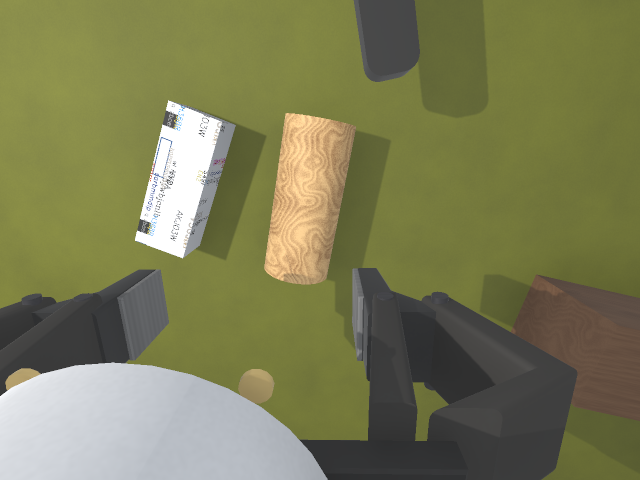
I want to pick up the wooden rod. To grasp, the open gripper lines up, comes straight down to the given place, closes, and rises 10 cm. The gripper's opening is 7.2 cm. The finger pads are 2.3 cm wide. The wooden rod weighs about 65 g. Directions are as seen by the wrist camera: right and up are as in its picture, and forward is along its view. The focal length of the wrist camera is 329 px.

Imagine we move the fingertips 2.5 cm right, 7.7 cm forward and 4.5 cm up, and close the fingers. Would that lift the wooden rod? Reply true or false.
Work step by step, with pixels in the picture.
Open fingertips: (264, 202) and (381, 200)
Their height above the table: 1.0 cm
Way in: clear.
The fingers overlap it by 2.9 cm from their tips.
Width at the pads: 4.1 cm
Once gripped, the pads press on it head-on.
Weight: about 65 g
Center of mass: (307, 200), 0.2 cm horizontally from the middle of where it's gripped
The pads can hold that.
Answer: true

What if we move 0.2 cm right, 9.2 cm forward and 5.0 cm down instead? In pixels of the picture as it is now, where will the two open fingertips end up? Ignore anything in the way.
(233, 347) and (341, 347)

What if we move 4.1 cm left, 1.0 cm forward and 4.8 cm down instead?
(78, 408) and (250, 409)

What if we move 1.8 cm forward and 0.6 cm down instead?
(184, 303) and (348, 302)

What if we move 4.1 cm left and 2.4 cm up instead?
(59, 234) and (244, 232)

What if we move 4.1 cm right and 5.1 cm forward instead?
(284, 280) and (418, 279)

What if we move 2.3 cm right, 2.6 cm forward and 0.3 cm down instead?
(240, 293) and (396, 292)

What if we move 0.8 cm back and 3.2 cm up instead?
(156, 210) and (356, 208)
